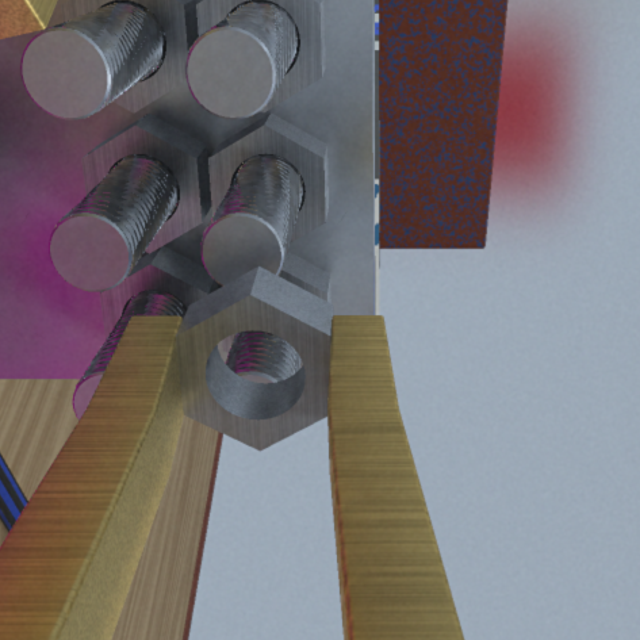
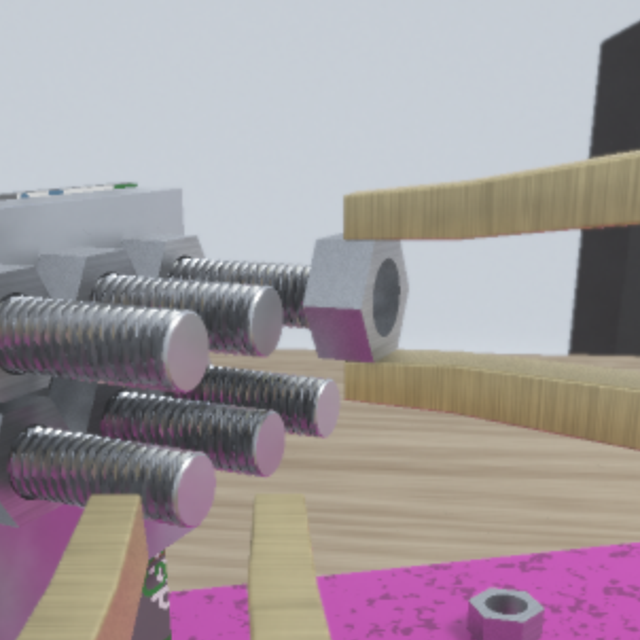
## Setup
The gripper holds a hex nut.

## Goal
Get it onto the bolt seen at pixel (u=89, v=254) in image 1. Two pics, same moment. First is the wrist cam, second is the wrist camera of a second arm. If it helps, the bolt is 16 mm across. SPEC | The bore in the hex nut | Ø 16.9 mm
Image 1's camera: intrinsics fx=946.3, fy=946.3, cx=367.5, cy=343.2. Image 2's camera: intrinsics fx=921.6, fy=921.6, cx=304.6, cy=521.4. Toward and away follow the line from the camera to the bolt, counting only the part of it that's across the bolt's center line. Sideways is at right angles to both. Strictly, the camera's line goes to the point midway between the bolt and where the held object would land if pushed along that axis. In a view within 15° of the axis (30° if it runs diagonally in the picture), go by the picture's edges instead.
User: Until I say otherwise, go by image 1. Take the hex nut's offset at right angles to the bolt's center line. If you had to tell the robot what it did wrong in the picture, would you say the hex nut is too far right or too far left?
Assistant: I'd say it's too far right.
